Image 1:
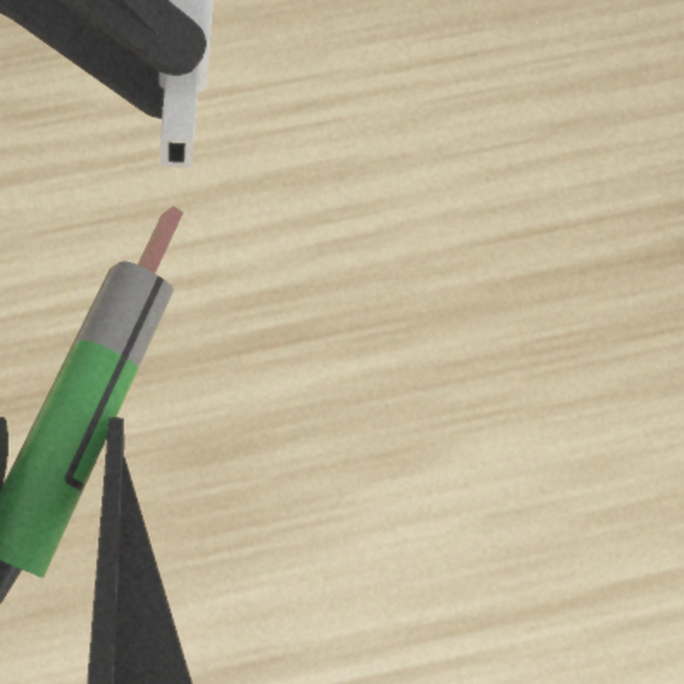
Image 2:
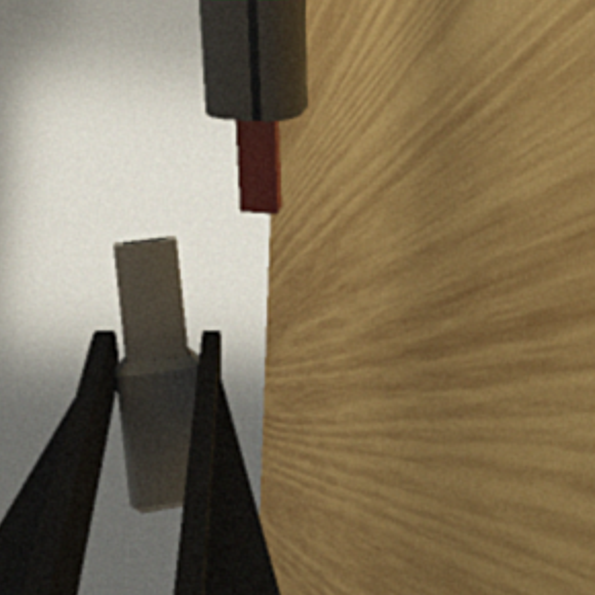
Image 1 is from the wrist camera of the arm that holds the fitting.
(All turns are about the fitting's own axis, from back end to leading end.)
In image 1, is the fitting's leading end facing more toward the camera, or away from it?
away
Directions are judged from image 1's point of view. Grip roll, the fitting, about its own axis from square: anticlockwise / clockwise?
clockwise
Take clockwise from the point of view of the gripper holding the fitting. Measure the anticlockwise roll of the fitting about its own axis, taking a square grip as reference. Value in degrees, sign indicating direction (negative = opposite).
-24
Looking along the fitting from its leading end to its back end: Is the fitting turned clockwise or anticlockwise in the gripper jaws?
anticlockwise
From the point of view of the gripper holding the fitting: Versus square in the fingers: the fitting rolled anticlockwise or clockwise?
clockwise
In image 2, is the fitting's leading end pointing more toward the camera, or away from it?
away
